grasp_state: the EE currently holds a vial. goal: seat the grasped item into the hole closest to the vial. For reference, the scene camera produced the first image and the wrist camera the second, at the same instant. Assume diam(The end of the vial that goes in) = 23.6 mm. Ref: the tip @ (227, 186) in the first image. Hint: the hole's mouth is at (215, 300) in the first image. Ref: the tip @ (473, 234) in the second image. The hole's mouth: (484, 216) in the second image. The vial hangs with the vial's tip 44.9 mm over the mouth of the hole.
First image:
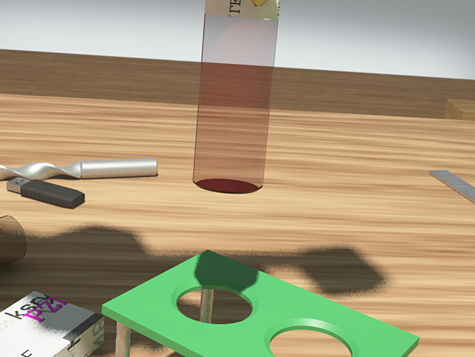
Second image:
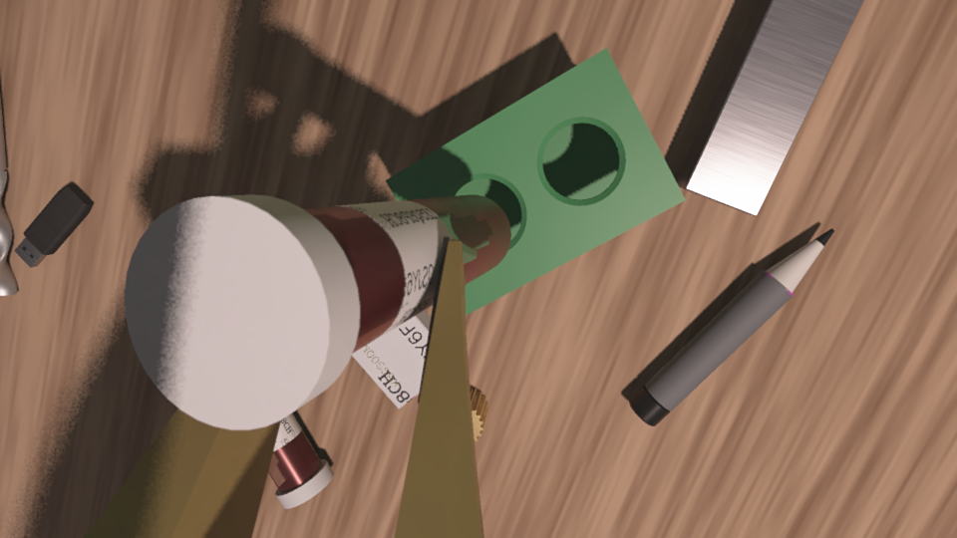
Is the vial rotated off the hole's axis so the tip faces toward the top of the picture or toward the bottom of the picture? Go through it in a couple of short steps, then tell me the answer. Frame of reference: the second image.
Tip at (473, 234)
50 mm back along its center line: (412, 254)
If it were straight, that would be at (442, 267)
The difference has a component of 12.5 px toward the top of the picture
At about 4.5 px/mm, that's 12.5 / 4.5 = 2.8 mm
Its rear end leans asin(2.8 / 50) = 3° that way, so its tip points toward the bottom of the picture
=> Down
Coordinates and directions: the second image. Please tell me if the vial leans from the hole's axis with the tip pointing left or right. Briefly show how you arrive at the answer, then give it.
Tip at (473, 234)
50 mm back along its center line: (412, 254)
If it were straight, that would be at (442, 267)
The difference has a component of 30.5 px left
At about 4.5 px/mm, that's 30.5 / 4.5 = 6.8 mm
Its rear end leans asin(6.8 / 50) = 8° that way, so its tip points right
=> Right
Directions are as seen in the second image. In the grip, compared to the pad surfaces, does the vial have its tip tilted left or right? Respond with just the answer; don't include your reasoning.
Right
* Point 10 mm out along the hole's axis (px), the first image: (217, 275)
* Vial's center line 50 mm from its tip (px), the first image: (239, 34)
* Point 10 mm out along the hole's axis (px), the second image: (481, 219)
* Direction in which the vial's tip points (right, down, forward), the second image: [0.26, -0.14, 0.96]
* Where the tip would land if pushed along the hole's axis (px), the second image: (489, 216)
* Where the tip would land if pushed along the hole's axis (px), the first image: (216, 302)
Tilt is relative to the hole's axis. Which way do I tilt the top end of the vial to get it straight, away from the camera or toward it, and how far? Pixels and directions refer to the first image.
Toward the camera, 8 degrees
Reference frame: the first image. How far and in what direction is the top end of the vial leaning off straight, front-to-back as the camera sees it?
8° away from the camera
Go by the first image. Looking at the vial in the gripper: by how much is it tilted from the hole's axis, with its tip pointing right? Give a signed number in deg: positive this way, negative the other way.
1
